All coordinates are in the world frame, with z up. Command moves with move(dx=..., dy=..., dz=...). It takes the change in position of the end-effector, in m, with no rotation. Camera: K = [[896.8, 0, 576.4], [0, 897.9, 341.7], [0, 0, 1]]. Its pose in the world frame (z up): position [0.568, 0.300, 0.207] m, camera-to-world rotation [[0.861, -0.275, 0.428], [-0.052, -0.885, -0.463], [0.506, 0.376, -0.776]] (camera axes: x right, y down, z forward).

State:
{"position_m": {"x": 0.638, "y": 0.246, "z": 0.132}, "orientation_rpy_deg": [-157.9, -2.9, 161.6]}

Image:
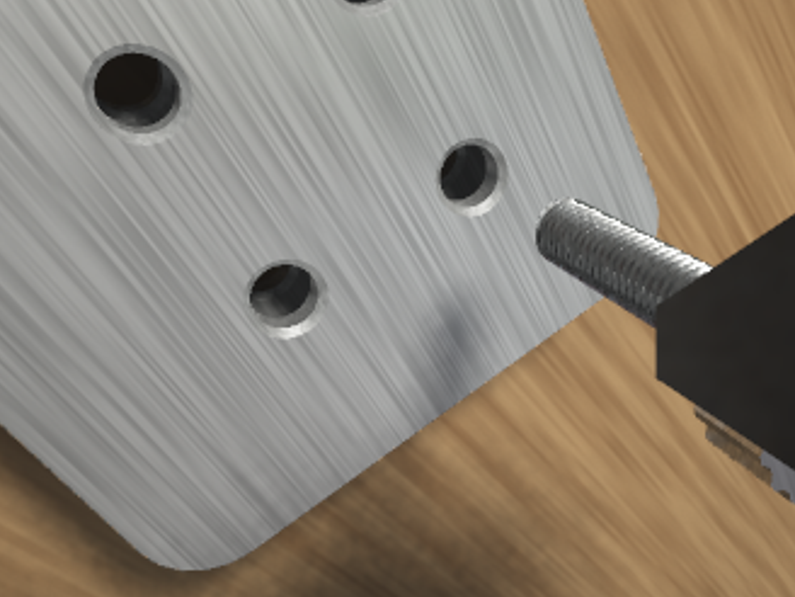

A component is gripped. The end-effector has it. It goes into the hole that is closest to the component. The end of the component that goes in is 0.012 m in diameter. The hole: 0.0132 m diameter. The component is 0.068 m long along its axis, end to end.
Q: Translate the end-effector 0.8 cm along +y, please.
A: move(dx=0.000, dy=0.008, dz=0.000)
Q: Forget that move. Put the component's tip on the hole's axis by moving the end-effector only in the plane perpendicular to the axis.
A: move(dx=0.000, dy=0.000, dz=0.000)
